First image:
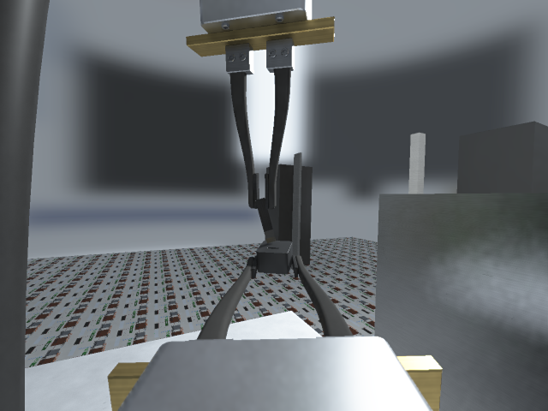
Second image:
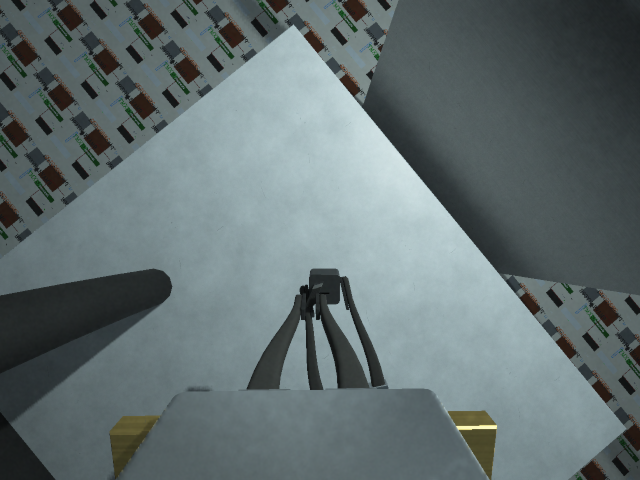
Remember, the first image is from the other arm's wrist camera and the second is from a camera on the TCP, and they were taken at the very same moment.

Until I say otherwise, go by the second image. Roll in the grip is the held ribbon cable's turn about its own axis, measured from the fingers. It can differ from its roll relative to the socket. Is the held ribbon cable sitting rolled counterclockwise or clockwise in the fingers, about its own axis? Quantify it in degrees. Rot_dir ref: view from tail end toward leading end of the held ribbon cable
23° counterclockwise

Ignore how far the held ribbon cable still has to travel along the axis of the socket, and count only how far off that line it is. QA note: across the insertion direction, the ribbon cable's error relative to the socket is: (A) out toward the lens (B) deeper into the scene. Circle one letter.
A

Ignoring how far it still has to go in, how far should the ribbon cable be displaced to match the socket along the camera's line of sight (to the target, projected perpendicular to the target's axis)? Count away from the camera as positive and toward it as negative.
+9.6 mm
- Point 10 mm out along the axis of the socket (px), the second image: [324, 298]
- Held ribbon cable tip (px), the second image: [319, 282]
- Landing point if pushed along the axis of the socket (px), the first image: [271, 243]
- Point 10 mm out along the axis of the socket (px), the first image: [272, 235]
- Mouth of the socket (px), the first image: [273, 248]
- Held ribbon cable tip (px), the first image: [271, 242]

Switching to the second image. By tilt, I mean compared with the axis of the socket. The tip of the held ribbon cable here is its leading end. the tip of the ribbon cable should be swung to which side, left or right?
left

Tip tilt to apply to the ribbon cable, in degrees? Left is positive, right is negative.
+10°

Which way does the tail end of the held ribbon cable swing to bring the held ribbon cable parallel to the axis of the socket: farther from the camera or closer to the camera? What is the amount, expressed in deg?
7° closer

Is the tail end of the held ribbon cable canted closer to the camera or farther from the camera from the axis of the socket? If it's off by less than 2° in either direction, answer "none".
Farther

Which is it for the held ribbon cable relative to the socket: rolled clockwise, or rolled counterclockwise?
Counterclockwise
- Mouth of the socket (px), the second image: [323, 293]
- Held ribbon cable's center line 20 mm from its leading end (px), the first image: [265, 218]
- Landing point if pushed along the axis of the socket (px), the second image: [319, 281]
